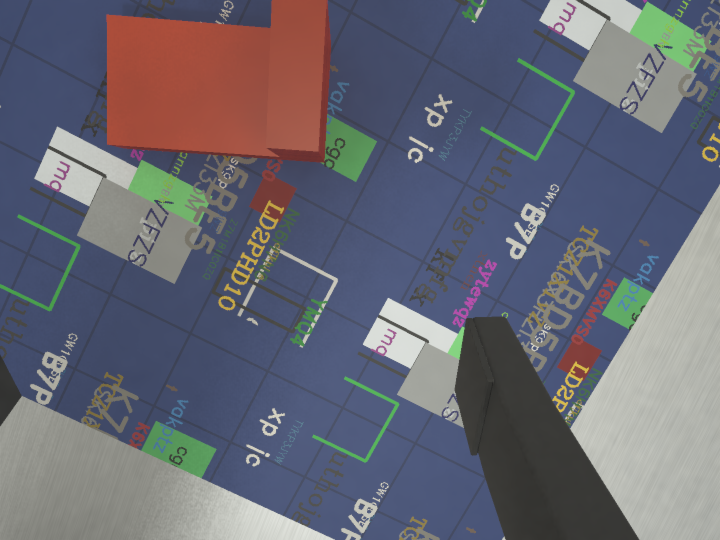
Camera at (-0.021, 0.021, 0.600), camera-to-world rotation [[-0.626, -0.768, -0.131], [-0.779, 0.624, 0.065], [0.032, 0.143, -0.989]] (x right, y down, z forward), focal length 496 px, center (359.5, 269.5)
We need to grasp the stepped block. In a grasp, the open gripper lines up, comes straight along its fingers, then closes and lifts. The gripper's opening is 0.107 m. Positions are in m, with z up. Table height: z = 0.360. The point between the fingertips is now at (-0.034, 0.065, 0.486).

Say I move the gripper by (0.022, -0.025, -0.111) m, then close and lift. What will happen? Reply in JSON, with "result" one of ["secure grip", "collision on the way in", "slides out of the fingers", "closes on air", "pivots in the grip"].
{"result": "closes on air"}

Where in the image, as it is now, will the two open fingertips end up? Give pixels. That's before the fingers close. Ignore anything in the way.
(178, 209) and (417, 208)

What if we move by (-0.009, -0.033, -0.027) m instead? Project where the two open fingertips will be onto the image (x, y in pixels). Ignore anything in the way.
(176, 282) and (547, 280)

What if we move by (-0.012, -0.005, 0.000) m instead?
(55, 384) and (504, 378)

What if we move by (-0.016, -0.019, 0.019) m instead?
(69, 392) and (603, 384)

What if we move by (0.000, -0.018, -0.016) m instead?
(94, 299) and (498, 296)

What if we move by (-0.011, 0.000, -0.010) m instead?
(60, 379) and (475, 374)

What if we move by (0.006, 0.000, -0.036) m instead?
(70, 306) and (420, 303)

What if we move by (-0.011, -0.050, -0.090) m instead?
(261, 234) and (520, 233)
